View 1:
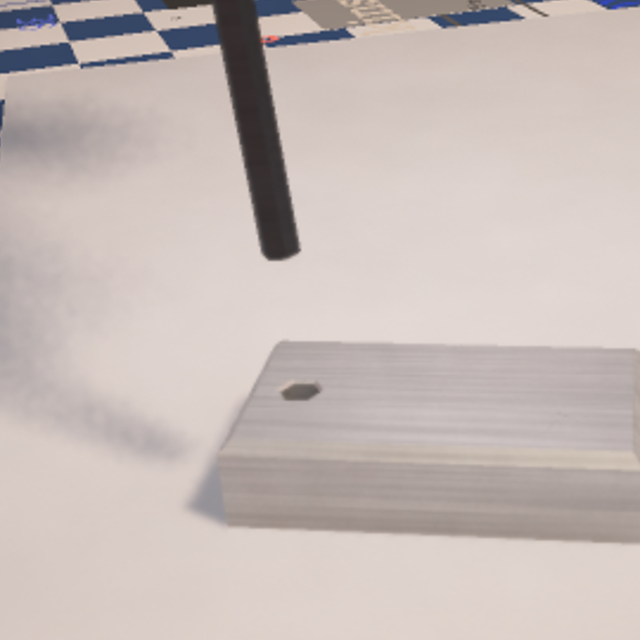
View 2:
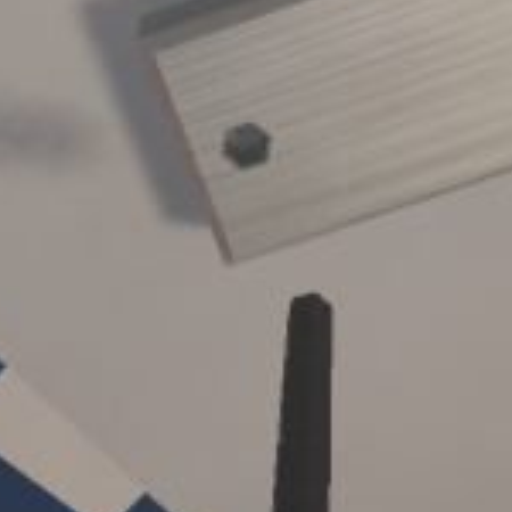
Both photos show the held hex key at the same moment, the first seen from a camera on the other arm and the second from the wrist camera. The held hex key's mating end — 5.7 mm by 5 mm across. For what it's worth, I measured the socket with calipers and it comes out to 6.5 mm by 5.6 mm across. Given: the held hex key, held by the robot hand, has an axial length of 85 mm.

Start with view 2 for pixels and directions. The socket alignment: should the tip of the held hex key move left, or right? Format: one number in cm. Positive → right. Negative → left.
-0.59
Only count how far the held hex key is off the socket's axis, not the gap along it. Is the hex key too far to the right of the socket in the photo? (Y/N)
Y
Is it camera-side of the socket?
No.
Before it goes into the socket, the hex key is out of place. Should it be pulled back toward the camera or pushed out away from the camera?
Pulled back
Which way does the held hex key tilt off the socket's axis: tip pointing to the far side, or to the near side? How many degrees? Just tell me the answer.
1° to the far side
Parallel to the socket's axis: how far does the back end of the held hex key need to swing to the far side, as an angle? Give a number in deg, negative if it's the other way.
1
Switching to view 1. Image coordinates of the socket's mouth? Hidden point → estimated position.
(299, 389)
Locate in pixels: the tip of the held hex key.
(281, 254)
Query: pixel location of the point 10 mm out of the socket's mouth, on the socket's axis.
(293, 334)
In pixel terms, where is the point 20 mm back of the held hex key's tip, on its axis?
(255, 116)
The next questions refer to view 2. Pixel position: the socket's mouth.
(246, 146)
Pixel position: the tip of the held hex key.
(310, 311)
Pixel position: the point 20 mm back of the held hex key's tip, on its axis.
(305, 397)
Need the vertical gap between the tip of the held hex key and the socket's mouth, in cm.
2.90
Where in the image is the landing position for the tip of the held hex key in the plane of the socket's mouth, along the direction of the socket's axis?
(296, 215)
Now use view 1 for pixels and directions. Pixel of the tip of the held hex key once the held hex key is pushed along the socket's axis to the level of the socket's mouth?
(302, 430)
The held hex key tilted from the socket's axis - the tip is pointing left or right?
Right
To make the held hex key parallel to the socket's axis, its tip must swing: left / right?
Left
